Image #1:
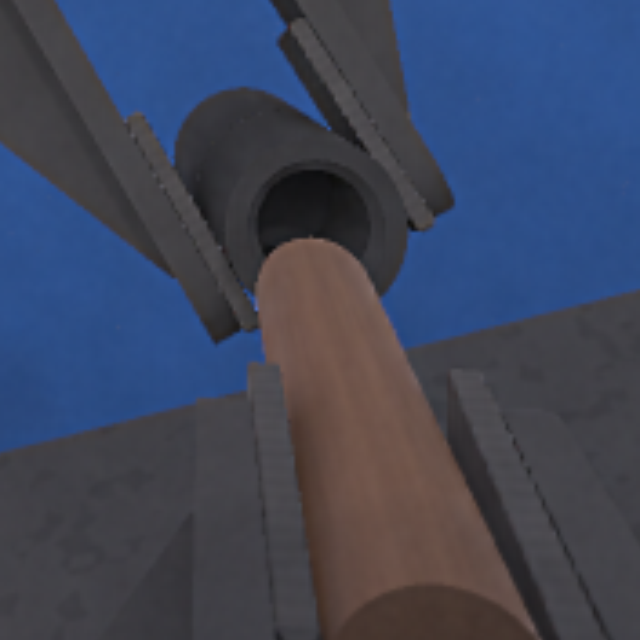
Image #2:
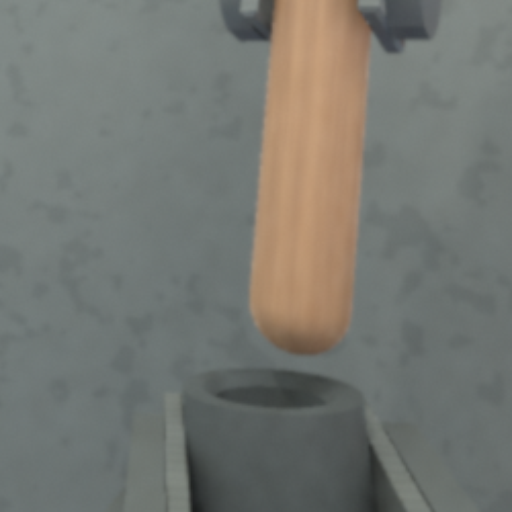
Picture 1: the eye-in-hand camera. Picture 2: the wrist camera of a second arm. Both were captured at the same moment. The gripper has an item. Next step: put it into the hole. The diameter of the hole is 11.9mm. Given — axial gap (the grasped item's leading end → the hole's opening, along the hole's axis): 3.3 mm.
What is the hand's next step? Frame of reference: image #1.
Tilt the item's tail end 9 degrees right, pivoting on its tip. Move the item 2 mm right and 4 mm up in the image. Then guide it straight in.
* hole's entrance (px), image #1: (316, 229)
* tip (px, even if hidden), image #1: (308, 279)
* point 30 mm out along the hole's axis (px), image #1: (417, 330)
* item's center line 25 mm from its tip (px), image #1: (340, 380)
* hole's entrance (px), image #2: (269, 388)
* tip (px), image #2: (295, 352)
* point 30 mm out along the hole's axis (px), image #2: (250, 119)
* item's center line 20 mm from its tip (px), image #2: (309, 177)
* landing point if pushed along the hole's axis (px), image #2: (297, 383)
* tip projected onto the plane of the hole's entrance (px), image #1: (300, 270)

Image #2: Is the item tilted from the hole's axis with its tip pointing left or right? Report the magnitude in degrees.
9 degrees left

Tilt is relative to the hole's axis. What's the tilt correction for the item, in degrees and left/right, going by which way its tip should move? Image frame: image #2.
9° right

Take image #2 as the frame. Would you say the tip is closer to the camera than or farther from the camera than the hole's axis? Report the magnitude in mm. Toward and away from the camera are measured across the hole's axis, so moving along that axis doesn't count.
3 mm farther

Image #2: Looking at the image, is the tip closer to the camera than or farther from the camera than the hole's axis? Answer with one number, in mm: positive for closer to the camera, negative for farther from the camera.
-3
